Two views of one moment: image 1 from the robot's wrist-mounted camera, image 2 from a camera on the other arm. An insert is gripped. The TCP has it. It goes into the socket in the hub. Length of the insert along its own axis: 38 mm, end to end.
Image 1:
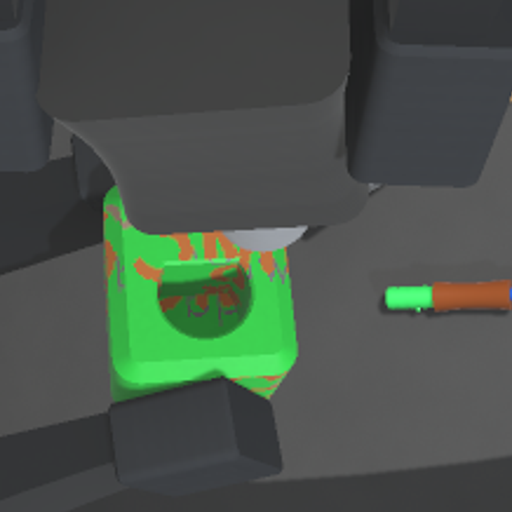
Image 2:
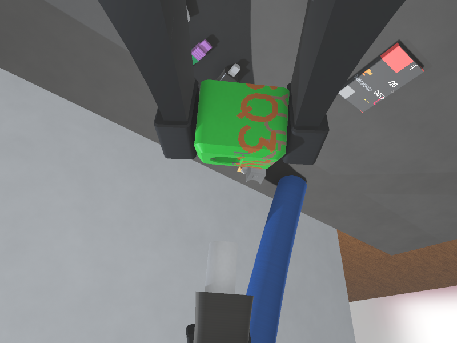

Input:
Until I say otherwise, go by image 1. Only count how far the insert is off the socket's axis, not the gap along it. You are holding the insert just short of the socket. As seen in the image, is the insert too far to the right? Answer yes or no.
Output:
Yes
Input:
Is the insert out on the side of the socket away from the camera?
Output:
Yes
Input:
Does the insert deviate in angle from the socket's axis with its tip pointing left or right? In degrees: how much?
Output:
Right, 14°
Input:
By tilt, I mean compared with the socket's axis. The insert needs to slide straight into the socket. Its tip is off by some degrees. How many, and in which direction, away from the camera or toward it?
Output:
6 degrees, away from the camera.
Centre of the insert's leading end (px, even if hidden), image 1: (264, 203)
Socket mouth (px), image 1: (204, 290)
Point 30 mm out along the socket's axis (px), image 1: (232, 195)
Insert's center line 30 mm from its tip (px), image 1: (209, 66)
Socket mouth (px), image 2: (229, 161)
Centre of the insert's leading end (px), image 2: (225, 244)
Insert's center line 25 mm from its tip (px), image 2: (219, 340)
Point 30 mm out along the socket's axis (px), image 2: (220, 265)
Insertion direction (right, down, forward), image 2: [0.08, -0.99, 0.14]
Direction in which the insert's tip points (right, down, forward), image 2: [0.07, -0.92, 0.40]
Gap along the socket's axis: 24.4 mm
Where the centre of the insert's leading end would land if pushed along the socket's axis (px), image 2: (232, 163)
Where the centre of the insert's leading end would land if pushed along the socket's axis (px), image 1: (236, 278)
